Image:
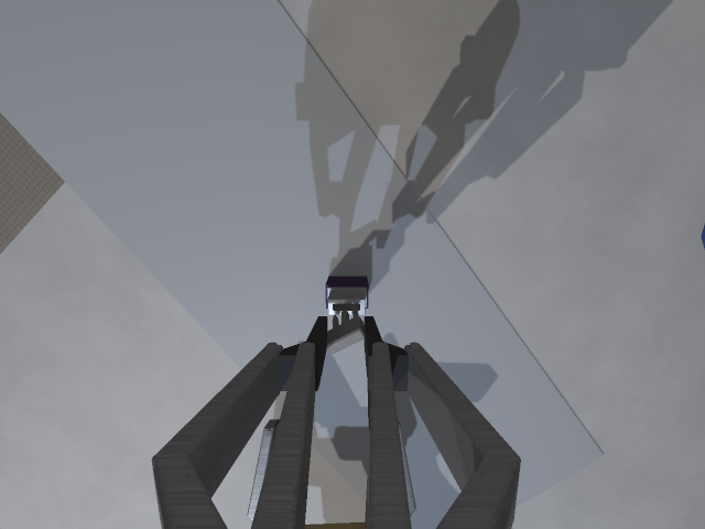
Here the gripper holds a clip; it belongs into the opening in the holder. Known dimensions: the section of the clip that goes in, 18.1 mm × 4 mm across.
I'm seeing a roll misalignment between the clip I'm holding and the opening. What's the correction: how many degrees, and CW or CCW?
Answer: 28° CW
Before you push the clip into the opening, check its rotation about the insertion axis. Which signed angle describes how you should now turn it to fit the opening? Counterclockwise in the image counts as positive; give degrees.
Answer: -28°
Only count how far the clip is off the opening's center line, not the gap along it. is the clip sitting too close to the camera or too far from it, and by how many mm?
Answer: too far from the camera, 2.8 mm
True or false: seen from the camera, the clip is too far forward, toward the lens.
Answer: False
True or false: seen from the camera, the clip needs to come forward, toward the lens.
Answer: True
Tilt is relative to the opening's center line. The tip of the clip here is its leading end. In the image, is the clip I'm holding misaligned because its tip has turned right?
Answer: No
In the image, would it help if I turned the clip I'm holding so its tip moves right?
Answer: Yes
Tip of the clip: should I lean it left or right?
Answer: Right.
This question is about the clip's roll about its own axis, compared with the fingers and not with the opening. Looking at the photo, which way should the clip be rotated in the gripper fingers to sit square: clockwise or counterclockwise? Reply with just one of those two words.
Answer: clockwise
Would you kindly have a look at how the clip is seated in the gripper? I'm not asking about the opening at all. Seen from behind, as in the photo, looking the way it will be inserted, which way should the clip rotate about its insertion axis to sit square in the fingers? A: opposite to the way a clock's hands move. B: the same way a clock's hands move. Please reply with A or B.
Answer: B
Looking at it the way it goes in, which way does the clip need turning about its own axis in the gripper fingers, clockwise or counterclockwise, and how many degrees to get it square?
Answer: 28° clockwise
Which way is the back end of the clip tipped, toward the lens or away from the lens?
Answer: Away from the lens
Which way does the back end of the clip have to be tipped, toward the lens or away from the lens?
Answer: Toward the lens
